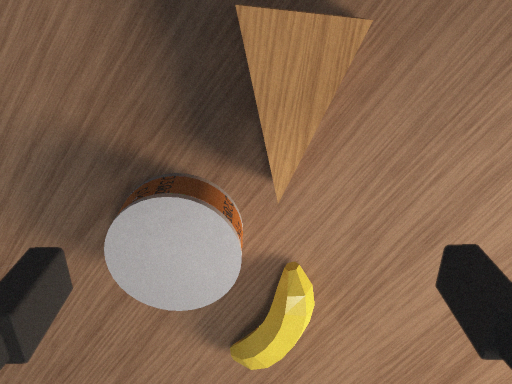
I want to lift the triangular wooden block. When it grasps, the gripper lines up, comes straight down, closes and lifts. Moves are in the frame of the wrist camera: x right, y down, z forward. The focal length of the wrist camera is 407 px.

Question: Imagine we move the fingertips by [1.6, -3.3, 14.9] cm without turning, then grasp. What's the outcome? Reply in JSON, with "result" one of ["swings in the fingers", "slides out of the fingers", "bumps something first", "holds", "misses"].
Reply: {"result": "holds"}
